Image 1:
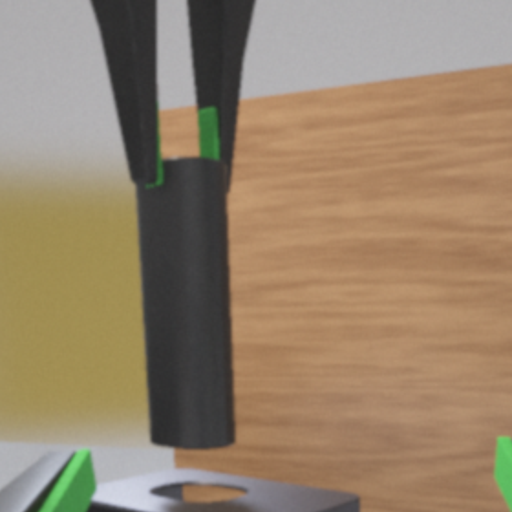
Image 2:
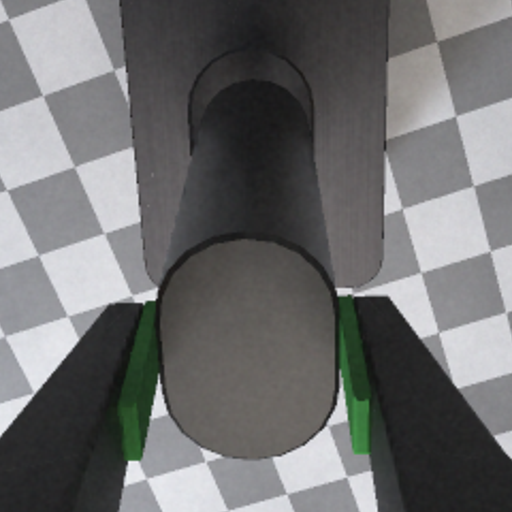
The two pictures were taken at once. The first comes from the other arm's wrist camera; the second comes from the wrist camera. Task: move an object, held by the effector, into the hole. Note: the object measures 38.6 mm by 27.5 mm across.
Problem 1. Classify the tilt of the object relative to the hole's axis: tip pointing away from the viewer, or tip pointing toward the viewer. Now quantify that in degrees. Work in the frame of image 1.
0°

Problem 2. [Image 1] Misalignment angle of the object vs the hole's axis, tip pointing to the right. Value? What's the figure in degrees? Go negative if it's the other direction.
0

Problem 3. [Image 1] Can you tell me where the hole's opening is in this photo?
(198, 490)

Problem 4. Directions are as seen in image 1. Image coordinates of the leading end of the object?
(193, 443)

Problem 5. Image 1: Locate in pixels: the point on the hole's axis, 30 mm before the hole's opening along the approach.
(195, 419)

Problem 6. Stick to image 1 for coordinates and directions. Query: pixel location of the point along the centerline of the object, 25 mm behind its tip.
(190, 382)

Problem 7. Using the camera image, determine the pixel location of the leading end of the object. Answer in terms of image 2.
(255, 156)

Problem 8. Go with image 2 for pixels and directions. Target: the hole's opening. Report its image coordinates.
(251, 133)

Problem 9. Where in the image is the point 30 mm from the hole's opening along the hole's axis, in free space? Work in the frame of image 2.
(250, 164)

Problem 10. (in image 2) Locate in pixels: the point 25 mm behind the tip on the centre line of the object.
(254, 186)

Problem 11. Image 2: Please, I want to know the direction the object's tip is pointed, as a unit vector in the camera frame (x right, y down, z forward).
[0.00, -0.44, 0.90]

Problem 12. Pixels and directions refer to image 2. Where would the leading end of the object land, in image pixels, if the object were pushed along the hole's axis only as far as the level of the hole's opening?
(256, 135)

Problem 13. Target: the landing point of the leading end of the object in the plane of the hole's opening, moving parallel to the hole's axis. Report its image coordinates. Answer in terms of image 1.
(195, 491)

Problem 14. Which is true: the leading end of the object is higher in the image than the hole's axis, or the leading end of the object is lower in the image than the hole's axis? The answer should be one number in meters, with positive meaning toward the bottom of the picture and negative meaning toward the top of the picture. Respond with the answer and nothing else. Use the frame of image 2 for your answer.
0.0008
